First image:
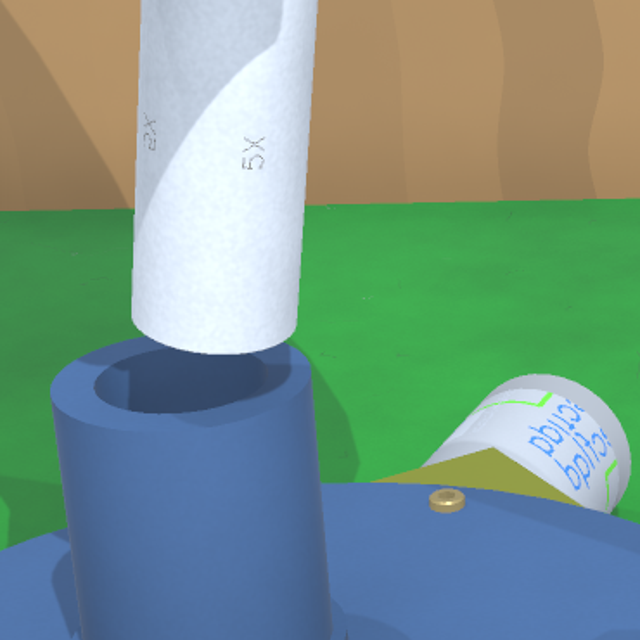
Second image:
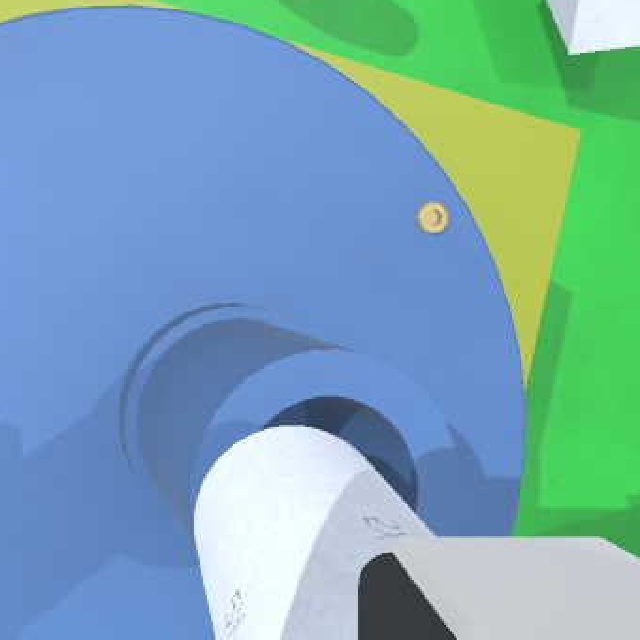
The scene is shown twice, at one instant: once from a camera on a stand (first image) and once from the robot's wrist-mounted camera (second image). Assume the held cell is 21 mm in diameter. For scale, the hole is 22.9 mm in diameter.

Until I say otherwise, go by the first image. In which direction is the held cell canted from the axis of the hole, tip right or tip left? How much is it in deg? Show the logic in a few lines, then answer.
Tip at (214, 320)
30 mm back along its center line: (224, 100)
If it were straight, that would be at (191, 94)
The difference has a component of 32.6 px right
At about 8.21 px/mm, that's 32.6 / 8.21 = 4.0 mm
Its rear end leans asin(4.0 / 30) = 8° that way, so its tip points left
Answer: 8° left
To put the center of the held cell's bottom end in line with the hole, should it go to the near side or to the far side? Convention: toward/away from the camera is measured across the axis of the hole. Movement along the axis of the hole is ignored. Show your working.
The first image: tip at (214, 320), hole at (181, 378)
The second image: tip at (291, 522), hole at (328, 492)
Let g be the gap along the axis, d the offset away from the first image's camera, and s the offset to the right in the first image
s ≈ 5.0 mm
In the first image it looks 7.1 mm out along the axis: 0.92 g + 0.38 d = 7.1
In the second image it looks -1.3 mm out along the axis: 0.45 g + 0.89 d = -1.3
Solving: g = 10.5 mm, d = -6.8 mm
Answer: far side
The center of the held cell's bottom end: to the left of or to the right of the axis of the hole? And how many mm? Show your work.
Tip at (214, 320), hole at (181, 378)
Gap along the axis ≈ 10.5 mm
Pushed straight in, it lands at (221, 395)
Its miss has a component of 38.4 px right
Scale that way ≈ 7.73 px/mm
Offset = 38.4 / 7.73 = 5.0 mm
Answer: 5.0 mm right
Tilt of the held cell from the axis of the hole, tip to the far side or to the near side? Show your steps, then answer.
If it were straight, the held cell would be seen about 69° from end-on
It's seen about 64° from end-on
Its rear end leans 69 - 64 = 5° to the near side, so its tip points to the far side
Answer: far side
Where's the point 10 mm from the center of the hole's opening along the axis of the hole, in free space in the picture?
(173, 308)
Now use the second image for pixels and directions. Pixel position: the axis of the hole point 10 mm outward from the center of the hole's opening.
(364, 519)
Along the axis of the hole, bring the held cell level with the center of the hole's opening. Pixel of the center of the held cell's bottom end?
(261, 493)
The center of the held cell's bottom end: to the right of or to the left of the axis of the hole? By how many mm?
8.4 mm left
